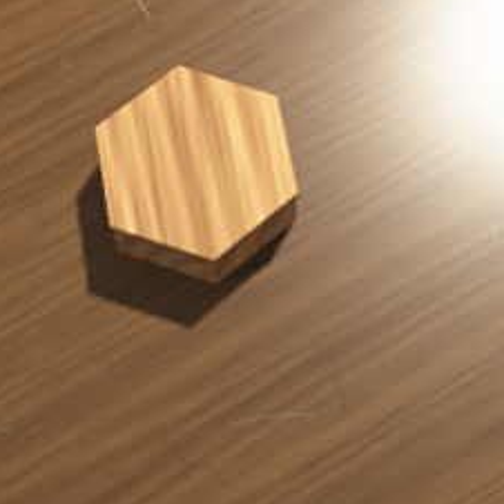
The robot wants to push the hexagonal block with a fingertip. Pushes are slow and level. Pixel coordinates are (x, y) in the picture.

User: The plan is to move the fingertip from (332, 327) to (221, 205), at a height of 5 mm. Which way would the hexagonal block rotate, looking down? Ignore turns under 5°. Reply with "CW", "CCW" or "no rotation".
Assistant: no rotation
